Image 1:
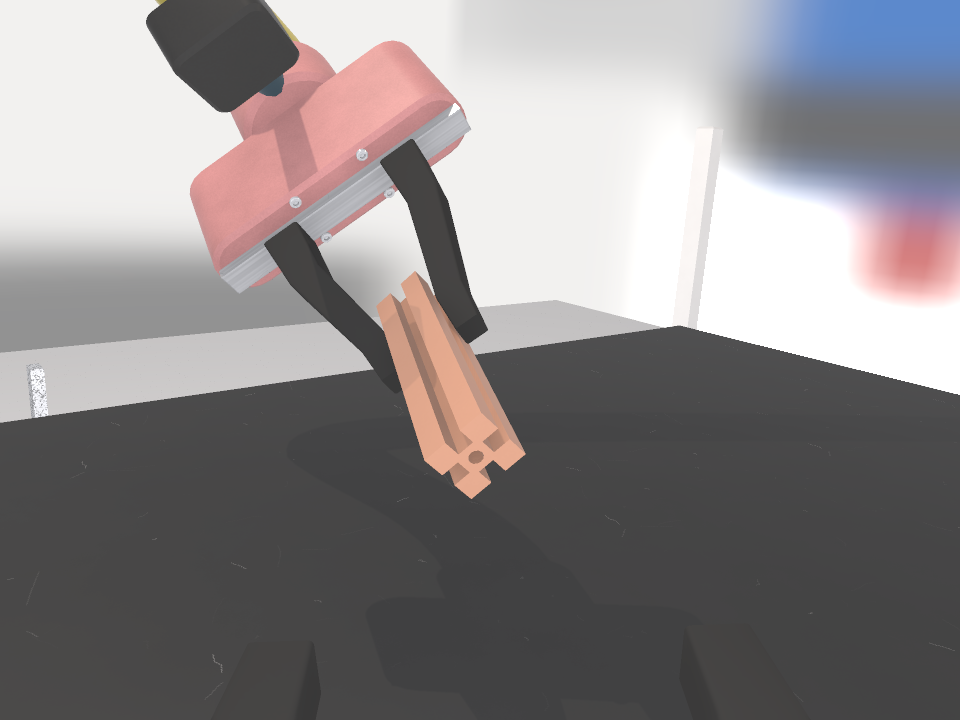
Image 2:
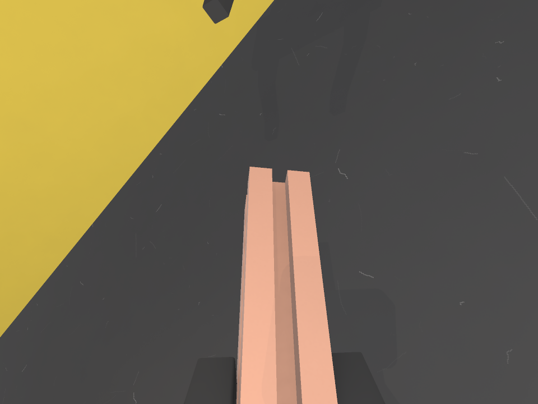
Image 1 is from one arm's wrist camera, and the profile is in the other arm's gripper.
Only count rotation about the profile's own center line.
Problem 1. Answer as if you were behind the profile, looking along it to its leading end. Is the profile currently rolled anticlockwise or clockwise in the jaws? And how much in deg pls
8.0 deg clockwise

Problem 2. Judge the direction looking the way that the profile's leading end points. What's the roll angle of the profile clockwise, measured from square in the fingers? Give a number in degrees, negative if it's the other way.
+8.0

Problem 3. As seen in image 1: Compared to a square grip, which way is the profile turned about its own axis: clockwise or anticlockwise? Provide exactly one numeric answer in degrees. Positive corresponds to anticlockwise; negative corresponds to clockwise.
+8.0

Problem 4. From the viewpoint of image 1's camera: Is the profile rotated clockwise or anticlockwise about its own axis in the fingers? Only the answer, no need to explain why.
Anticlockwise
